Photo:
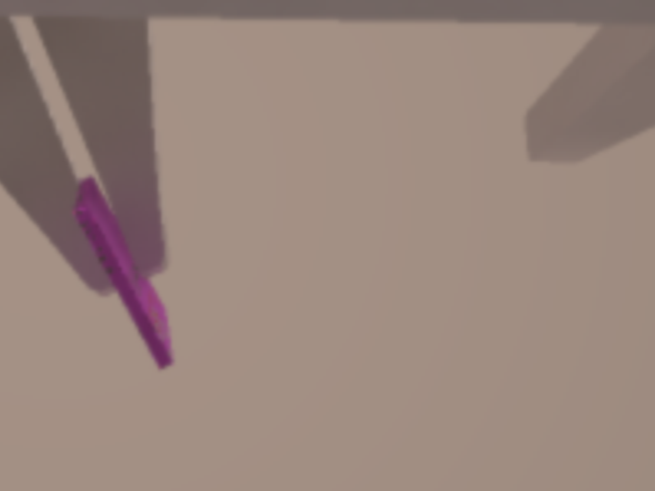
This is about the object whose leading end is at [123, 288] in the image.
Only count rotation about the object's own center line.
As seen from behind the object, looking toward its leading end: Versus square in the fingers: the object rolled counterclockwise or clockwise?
Clockwise

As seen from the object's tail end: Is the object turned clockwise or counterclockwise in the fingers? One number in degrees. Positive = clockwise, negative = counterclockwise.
4

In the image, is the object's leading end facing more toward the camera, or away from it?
Toward
